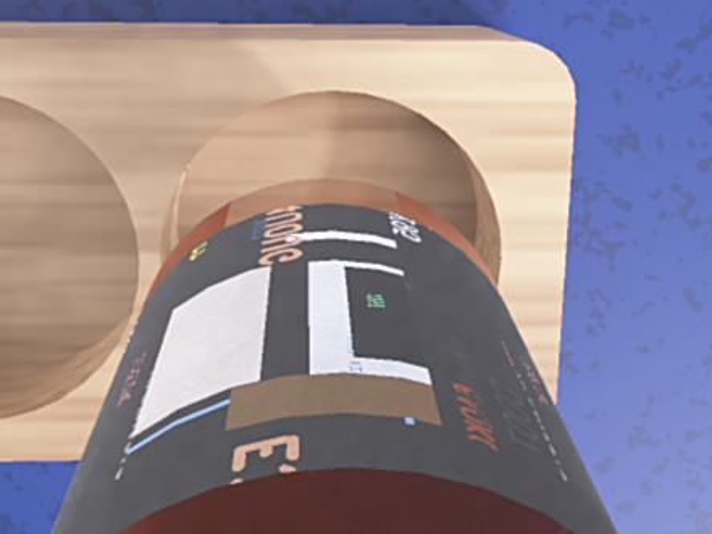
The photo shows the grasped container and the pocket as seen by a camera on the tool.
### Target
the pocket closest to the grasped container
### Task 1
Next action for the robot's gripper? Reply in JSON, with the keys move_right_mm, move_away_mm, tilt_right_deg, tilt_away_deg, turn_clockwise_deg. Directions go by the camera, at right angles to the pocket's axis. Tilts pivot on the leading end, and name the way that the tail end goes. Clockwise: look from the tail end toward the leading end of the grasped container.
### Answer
{"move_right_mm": 2.6, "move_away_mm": -8.1, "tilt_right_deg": 1, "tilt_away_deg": -4, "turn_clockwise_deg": 0}
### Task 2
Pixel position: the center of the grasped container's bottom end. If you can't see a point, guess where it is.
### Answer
(323, 347)
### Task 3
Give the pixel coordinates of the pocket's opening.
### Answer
(332, 259)
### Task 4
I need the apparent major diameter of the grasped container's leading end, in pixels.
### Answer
337
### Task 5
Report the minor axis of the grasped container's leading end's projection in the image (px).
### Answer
303
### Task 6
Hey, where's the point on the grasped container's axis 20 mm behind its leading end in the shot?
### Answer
(326, 417)
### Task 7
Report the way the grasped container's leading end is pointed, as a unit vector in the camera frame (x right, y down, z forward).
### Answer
[-0.04, -0.27, 0.96]
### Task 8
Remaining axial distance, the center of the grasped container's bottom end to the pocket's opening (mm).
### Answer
18.2 mm
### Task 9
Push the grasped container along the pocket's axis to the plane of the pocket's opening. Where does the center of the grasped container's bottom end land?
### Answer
(321, 304)
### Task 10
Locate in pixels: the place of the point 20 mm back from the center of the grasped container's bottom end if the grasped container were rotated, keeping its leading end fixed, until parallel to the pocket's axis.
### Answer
(327, 408)
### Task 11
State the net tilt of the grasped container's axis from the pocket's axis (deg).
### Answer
4
